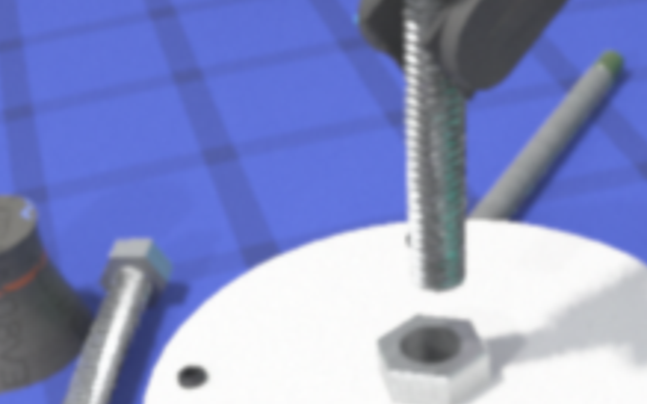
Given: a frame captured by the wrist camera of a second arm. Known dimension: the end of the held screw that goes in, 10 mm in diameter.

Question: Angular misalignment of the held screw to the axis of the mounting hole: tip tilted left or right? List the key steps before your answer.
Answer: Tip at (438, 279)
50 mm back along its center line: (435, 9)
If it were straight, that would be at (427, 11)
The difference has a component of 8.7 px right
At about 6.57 px/mm, that's 8.7 / 6.57 = 1.3 mm
Its top leans asin(1.3 / 50) = 1° that way, so its tip points left
So: Left
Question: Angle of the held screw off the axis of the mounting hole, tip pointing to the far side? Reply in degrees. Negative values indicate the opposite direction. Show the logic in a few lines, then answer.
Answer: Tip at (438, 279)
50 mm back along its center line: (435, 9)
If it were straight, that would be at (427, 11)
The difference has a component of 1.7 px to the far side
At about 2.62 px/mm, that's 1.7 / 2.62 = 0.6 mm
Its top leans asin(0.6 / 50) = 1° that way, so its tip points to the near side
So: -1
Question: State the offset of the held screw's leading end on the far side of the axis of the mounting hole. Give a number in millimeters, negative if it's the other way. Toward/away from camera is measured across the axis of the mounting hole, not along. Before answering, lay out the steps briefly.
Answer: Tip at (438, 279), mounting hole at (431, 344)
Gap along the axis ≈ 11.0 mm
Pushed straight in, it lands at (441, 330)
Its miss has a component of 13.3 px to the far side
Scale that way ≈ 3.46 px/mm
Offset = 13.3 / 3.46 = 3.8 mm
So: +3.8
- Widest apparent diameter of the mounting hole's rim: 63 px
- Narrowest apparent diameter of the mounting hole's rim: 39 px
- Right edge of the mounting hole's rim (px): (462, 342)
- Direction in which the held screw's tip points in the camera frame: [-0.05, 0.79, 0.61]
